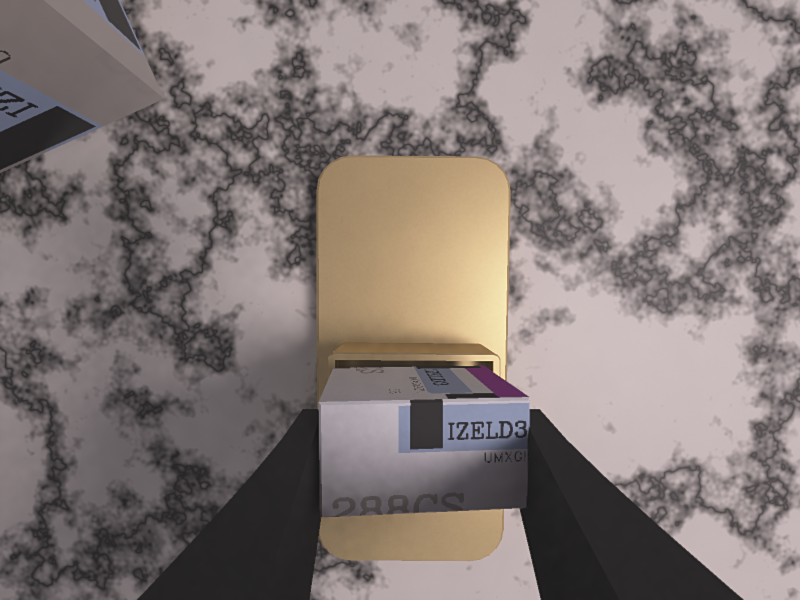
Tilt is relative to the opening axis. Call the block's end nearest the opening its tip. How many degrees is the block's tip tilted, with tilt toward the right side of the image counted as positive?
-4°

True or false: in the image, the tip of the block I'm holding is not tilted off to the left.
False

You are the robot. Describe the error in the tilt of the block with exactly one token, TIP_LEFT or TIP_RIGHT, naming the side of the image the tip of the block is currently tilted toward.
TIP_LEFT

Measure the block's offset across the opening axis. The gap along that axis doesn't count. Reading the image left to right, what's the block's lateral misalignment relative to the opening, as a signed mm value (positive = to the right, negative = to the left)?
-1.2 mm

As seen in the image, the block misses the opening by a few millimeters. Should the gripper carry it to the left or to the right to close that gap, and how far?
To the right, 1.2 mm
